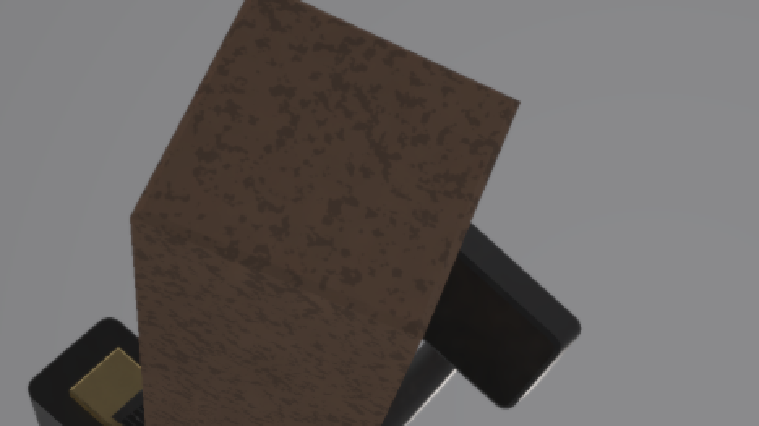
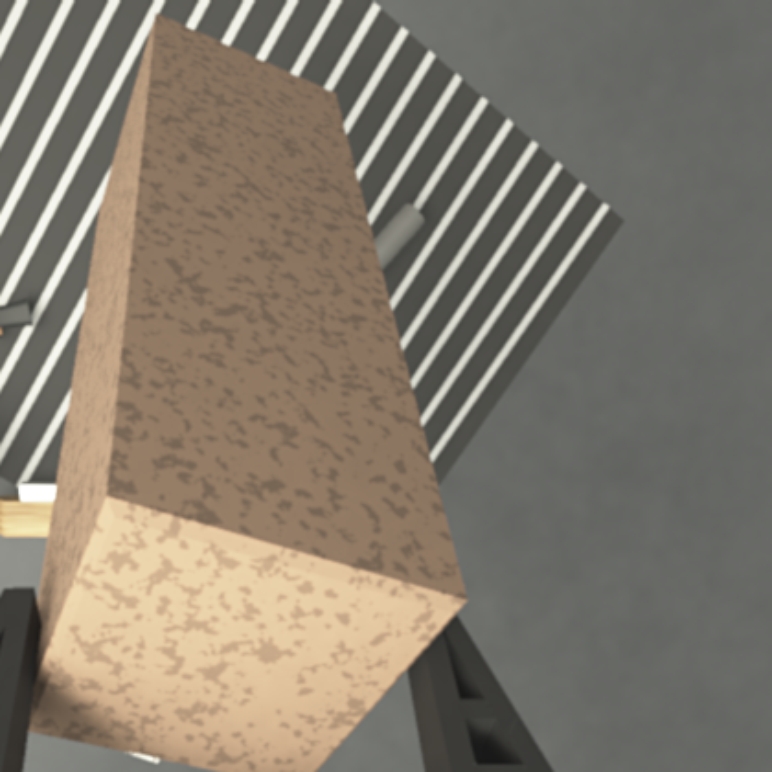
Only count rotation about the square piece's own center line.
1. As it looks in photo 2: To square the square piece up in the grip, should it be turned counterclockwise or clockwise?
counterclockwise
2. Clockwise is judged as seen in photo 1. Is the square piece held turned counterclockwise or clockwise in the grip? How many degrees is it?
counterclockwise, 21°
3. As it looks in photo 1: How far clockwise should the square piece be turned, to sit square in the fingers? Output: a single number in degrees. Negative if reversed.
21
